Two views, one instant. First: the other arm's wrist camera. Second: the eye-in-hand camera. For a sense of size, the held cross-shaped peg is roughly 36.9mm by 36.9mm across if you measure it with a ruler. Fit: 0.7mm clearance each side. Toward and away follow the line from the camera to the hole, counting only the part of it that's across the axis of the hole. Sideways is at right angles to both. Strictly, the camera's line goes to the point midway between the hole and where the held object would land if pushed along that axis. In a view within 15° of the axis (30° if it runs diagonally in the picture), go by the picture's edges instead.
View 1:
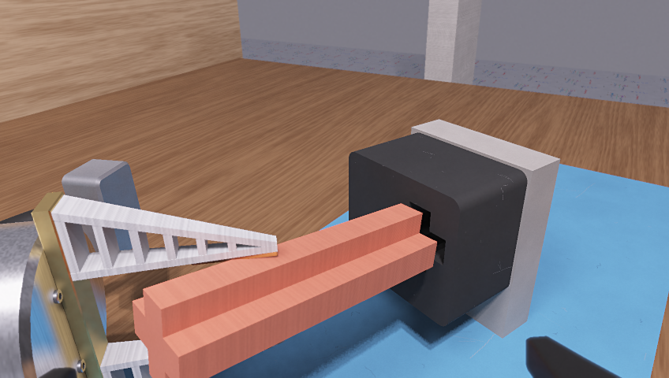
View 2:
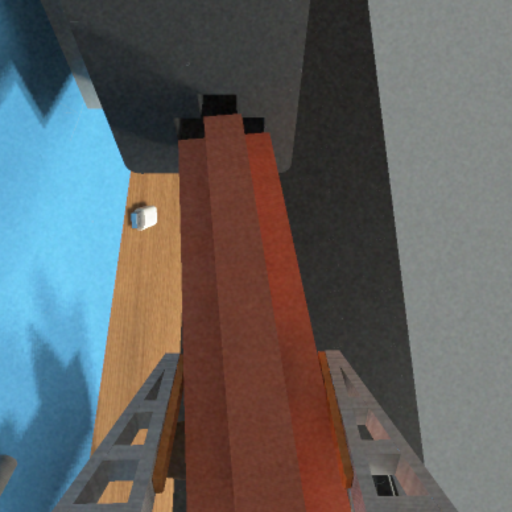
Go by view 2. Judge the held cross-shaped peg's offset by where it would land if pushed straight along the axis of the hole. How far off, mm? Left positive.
-2.7 mm
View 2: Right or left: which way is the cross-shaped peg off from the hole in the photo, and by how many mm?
Right, 2.7 mm
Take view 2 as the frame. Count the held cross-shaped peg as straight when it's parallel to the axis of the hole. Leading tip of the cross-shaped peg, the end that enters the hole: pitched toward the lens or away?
Toward the lens
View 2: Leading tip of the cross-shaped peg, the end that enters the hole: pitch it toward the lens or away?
Away
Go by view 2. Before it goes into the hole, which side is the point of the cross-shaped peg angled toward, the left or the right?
It's angled toward the left.
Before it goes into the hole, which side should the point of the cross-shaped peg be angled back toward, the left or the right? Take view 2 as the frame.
It should be angled back toward the right.
